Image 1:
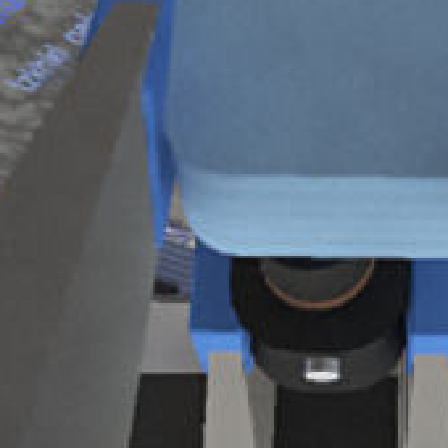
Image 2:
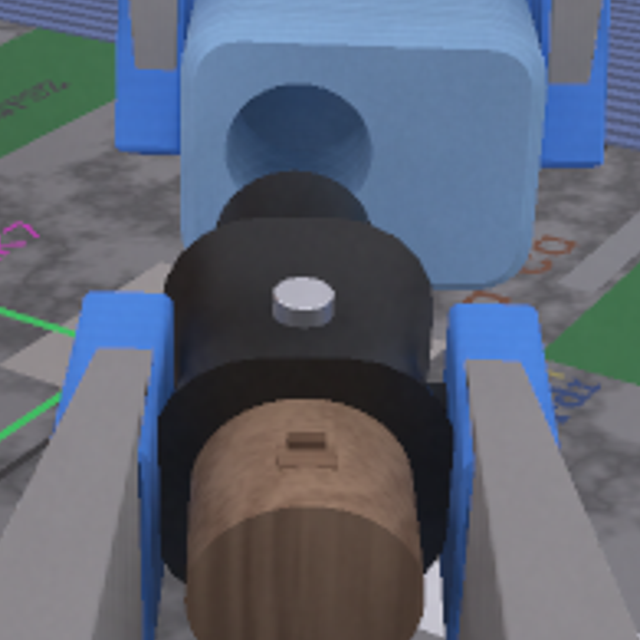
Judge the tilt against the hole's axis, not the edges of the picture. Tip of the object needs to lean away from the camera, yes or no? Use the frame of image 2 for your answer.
Yes

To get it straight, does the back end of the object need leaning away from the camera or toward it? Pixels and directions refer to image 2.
Toward the camera

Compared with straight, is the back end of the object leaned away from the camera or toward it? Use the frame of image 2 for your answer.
Away from the camera

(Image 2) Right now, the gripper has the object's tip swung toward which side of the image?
Left
